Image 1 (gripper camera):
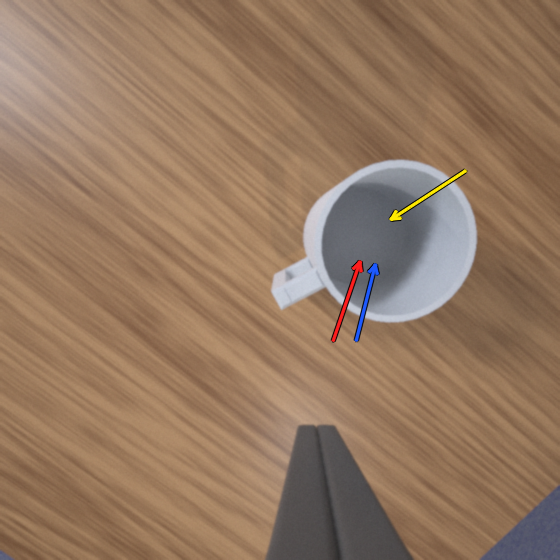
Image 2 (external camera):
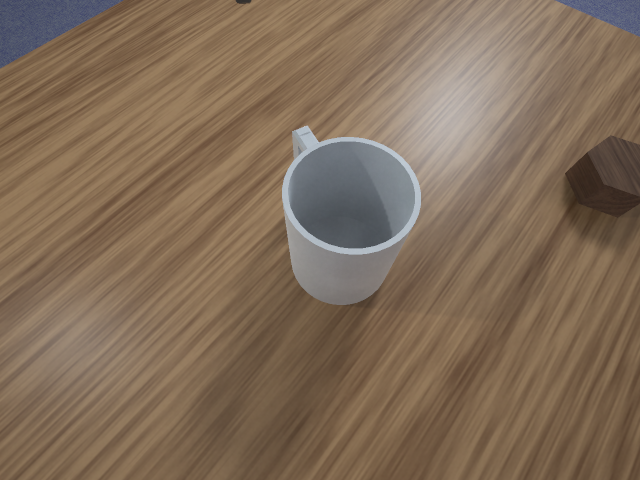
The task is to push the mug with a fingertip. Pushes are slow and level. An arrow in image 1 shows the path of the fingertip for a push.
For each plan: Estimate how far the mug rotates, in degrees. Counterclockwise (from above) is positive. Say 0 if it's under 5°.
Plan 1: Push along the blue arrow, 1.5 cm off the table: 13
